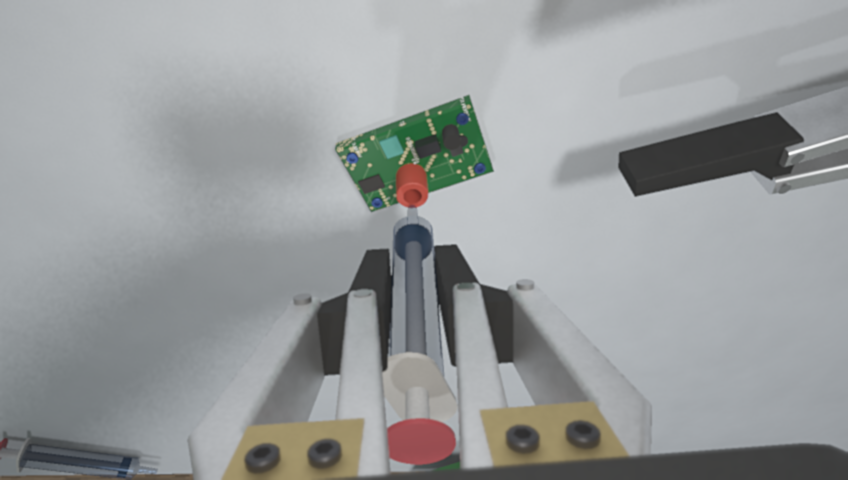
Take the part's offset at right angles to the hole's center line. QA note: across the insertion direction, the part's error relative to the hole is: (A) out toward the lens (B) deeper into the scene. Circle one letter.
B
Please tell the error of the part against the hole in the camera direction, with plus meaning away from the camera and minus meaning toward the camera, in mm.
+4.6 mm
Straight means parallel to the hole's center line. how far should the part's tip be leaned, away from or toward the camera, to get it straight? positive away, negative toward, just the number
-5°
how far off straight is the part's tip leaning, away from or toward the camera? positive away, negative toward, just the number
+5°
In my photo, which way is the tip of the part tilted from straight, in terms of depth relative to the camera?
Away from the camera
